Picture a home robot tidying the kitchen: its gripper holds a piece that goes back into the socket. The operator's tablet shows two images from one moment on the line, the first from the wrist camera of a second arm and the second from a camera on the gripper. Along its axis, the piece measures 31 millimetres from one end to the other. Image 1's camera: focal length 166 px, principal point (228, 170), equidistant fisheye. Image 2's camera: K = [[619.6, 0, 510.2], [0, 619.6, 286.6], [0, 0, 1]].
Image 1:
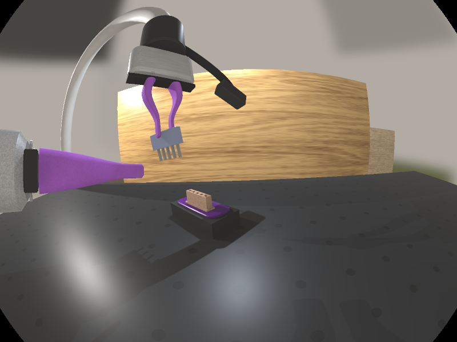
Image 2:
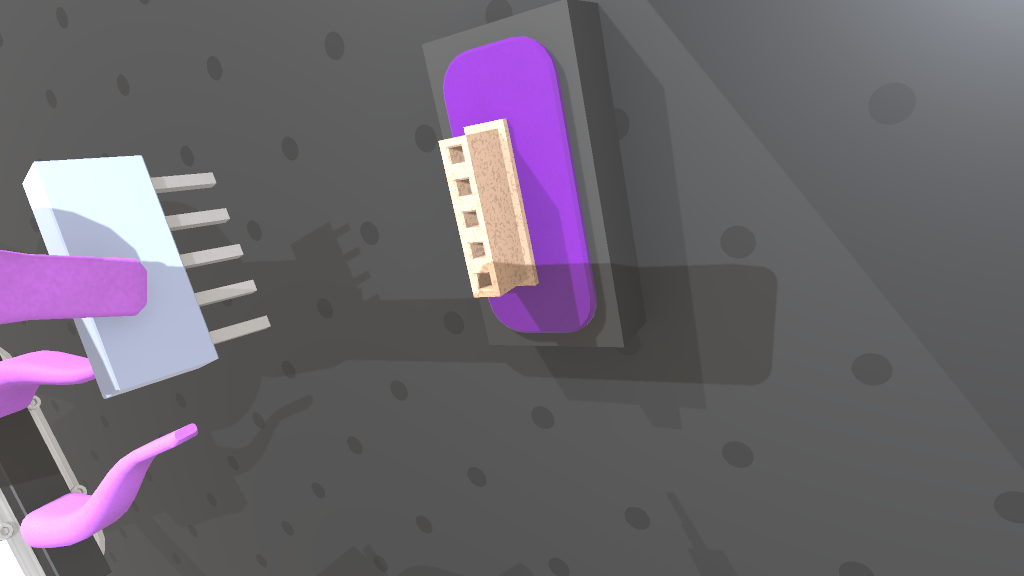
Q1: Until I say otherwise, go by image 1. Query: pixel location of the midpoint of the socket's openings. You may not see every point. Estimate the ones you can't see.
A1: (197, 192)
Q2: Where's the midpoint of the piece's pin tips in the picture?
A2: (170, 159)
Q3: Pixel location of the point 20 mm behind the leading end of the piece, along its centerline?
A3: (165, 141)
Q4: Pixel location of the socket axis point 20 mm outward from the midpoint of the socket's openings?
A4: (196, 176)
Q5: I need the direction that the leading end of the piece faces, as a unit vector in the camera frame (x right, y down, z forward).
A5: [0.20, 0.96, 0.21]
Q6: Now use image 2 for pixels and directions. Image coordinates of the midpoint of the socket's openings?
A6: (470, 220)
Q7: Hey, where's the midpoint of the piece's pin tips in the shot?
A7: (239, 251)
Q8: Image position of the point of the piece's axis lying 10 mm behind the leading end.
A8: (191, 260)
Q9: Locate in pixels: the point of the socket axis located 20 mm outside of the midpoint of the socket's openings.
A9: (420, 241)
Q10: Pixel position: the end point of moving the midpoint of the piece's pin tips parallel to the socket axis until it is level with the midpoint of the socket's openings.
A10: (380, 205)
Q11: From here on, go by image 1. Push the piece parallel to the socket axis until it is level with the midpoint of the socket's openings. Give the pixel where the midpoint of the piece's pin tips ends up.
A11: (175, 197)
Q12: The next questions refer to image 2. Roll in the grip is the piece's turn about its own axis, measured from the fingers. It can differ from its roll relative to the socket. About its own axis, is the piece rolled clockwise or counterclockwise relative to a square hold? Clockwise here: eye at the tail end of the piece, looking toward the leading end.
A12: Counterclockwise
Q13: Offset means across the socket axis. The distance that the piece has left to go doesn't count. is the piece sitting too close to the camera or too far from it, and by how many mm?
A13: too far from the camera, 26.4 mm
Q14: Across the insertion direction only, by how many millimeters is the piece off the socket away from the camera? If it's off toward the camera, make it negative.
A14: +26.4 mm
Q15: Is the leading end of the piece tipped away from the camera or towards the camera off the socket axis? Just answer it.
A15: Towards
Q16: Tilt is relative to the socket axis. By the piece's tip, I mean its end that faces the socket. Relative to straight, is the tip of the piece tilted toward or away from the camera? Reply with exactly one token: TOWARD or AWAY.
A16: TOWARD
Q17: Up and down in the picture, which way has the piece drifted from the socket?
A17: Up
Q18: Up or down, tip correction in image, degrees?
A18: Up 7°
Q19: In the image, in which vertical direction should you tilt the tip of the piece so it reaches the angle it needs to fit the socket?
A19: Up
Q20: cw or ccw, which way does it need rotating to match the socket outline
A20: cw
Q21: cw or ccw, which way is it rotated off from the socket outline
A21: ccw
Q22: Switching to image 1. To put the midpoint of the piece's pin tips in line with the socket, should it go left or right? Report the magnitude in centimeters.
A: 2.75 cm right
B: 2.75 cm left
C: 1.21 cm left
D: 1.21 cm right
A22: A
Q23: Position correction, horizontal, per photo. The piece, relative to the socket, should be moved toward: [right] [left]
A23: Right
